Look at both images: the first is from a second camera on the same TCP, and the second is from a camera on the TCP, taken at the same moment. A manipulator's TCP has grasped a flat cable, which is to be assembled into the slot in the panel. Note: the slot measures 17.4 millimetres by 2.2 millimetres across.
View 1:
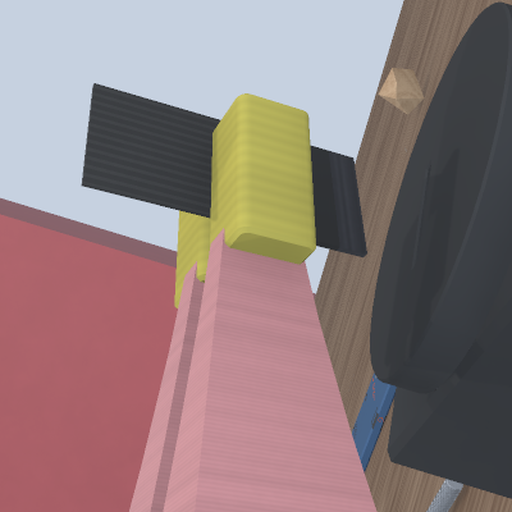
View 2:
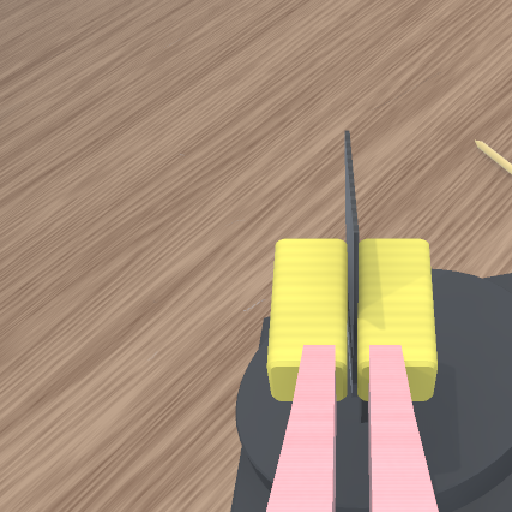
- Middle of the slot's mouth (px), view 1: (422, 211)
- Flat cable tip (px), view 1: (358, 205)
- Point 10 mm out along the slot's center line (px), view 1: (350, 190)
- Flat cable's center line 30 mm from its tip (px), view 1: (146, 147)
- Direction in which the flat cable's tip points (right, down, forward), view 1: [0.91, 0.24, 0.34]
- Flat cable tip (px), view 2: (351, 350)
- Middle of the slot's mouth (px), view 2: (368, 379)
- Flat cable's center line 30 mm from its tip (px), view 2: (351, 220)
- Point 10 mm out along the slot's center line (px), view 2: (352, 334)
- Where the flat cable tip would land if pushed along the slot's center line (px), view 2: (365, 388)
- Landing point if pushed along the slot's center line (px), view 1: (419, 224)
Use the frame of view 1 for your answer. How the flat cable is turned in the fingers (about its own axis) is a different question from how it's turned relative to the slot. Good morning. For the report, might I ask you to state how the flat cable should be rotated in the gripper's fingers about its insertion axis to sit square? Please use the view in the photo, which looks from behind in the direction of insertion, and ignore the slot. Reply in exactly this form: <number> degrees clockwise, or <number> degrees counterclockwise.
4 degrees clockwise
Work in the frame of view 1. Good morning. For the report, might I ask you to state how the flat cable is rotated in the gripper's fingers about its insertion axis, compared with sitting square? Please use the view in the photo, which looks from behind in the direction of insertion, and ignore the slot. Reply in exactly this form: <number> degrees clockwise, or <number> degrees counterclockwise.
4 degrees counterclockwise
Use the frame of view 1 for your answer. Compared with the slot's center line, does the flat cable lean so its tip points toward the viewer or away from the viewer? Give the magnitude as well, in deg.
Away, 21°
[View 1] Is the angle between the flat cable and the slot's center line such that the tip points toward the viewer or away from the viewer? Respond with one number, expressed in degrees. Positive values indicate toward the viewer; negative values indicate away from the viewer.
-21
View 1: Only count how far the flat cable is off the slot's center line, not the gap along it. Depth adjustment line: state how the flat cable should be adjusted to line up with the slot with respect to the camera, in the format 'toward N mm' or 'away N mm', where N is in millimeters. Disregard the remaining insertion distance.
away 0.8 mm
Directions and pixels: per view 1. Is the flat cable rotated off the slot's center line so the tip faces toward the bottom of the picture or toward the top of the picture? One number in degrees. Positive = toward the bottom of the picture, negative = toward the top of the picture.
-1
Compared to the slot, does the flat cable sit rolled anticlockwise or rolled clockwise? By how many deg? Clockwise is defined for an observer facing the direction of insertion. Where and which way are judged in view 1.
Anticlockwise, 4°
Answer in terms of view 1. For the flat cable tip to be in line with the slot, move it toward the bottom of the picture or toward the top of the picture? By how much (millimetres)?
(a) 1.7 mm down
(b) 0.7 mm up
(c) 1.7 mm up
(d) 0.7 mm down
c
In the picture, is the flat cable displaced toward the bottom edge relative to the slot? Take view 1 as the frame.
Yes
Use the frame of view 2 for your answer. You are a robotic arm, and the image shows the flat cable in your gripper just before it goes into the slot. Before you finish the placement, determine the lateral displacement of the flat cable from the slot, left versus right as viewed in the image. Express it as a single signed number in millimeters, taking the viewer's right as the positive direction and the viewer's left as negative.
-0.9 mm
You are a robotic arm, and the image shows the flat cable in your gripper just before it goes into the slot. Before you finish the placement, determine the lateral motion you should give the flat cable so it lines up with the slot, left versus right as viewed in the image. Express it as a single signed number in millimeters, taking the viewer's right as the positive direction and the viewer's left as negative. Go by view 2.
+0.9 mm
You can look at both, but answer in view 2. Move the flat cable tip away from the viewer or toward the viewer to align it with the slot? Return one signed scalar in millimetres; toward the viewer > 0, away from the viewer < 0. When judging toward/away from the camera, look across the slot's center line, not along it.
-1.6
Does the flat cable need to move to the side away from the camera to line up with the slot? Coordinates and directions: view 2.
Yes
